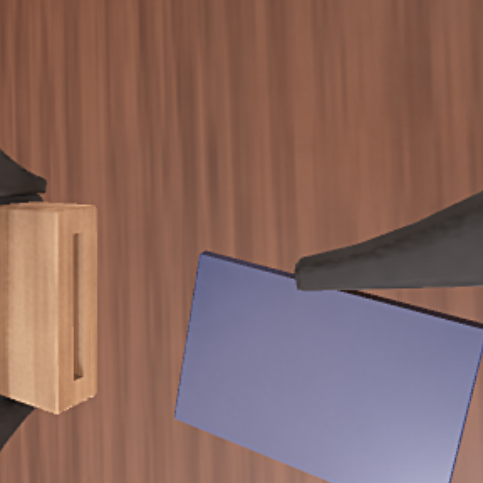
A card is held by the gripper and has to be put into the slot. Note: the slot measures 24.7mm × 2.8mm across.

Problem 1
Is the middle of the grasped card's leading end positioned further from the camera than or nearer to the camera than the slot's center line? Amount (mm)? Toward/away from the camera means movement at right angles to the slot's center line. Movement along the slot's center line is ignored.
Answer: 6.1 mm nearer
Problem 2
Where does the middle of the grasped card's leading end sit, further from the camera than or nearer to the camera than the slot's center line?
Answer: nearer
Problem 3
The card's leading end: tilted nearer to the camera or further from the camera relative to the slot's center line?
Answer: nearer
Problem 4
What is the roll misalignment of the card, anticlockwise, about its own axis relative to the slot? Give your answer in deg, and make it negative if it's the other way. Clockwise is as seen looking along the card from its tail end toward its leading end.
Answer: 5
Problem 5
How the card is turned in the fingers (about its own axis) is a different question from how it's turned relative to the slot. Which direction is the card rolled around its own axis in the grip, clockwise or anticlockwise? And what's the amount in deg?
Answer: 5° clockwise
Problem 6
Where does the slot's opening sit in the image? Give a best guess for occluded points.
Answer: (78, 305)
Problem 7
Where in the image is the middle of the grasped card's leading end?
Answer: (188, 335)
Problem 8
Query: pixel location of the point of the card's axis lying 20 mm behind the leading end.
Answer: (346, 388)
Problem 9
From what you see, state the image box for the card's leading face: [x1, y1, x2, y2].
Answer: [173, 250, 203, 418]
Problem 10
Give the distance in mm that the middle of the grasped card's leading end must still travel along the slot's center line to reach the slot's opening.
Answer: 23.8 mm
